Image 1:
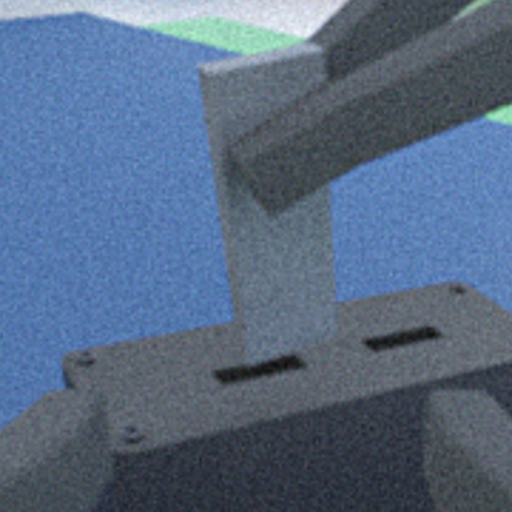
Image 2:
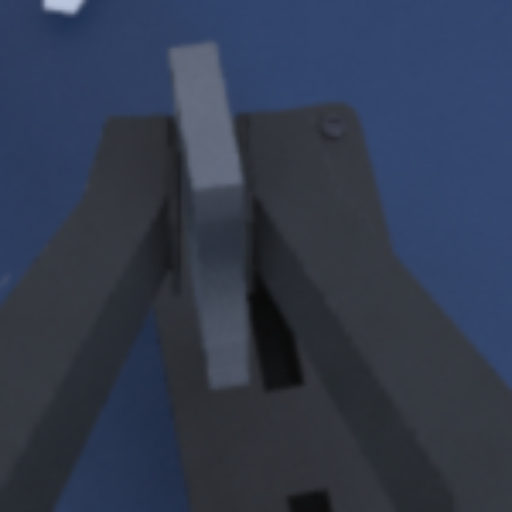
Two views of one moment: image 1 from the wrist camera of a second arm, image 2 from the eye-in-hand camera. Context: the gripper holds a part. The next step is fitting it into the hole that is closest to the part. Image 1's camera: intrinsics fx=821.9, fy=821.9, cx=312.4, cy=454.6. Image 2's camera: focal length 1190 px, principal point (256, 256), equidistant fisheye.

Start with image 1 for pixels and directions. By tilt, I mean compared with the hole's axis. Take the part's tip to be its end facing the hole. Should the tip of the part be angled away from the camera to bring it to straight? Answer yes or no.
no
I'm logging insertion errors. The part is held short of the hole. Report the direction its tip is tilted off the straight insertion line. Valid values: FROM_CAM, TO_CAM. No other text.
FROM_CAM
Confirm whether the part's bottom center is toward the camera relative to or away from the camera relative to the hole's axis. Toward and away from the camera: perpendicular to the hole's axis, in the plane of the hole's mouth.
Toward
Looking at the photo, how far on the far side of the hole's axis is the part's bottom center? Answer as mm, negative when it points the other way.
-7.9
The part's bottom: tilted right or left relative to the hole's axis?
Right
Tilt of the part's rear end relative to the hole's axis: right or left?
Left
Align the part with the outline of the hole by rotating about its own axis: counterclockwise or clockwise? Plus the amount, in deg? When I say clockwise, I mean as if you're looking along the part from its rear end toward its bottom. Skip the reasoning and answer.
Counterclockwise, 1°
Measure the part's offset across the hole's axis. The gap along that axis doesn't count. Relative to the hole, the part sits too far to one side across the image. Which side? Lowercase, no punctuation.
right
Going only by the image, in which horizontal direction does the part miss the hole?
Rightward
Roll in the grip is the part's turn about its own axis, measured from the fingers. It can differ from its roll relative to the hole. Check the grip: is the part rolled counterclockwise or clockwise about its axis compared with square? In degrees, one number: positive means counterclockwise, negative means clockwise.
7
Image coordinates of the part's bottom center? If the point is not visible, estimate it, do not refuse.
(288, 343)
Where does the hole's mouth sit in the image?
(260, 369)
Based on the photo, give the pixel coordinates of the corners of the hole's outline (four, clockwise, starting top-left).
(209, 371), (295, 353), (309, 367), (222, 386)
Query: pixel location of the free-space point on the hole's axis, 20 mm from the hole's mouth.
(263, 293)
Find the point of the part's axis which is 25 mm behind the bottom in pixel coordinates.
(278, 241)
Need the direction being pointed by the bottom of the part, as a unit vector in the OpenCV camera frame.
[0.06, 0.75, 0.66]
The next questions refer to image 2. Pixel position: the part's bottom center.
(219, 327)
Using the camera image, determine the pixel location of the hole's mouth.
(272, 327)
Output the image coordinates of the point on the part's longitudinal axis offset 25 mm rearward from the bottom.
(213, 253)
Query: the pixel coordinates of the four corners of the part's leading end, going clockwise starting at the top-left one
(191, 273), (226, 267), (248, 384), (211, 390)
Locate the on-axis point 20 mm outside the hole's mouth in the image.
(277, 290)
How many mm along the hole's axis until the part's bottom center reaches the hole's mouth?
11.7 mm
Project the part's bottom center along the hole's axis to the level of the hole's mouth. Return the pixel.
(219, 347)
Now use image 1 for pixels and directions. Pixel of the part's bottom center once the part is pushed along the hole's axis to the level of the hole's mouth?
(285, 388)
